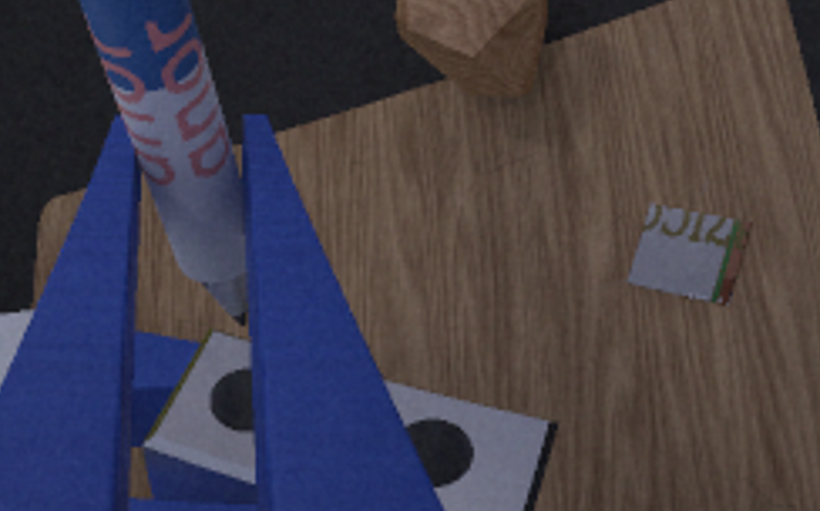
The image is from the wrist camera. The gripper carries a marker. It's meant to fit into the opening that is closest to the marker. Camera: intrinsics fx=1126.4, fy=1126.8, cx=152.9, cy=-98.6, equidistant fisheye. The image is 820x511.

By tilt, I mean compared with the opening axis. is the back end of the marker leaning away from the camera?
no
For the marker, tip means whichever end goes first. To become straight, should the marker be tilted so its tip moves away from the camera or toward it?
It should be tilted so its tip moves toward the camera.
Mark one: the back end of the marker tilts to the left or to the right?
left
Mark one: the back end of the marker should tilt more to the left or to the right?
right
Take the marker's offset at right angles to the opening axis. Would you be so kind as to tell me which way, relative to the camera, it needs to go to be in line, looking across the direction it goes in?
Away from the camera
